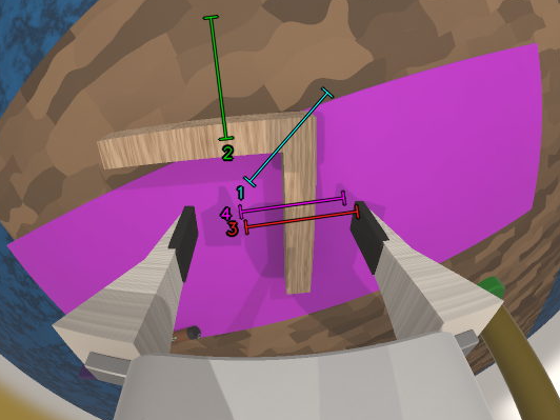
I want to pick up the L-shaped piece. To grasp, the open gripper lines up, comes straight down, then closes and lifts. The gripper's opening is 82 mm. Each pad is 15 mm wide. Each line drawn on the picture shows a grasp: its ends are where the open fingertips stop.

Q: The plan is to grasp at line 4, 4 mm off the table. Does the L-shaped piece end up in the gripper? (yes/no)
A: yes
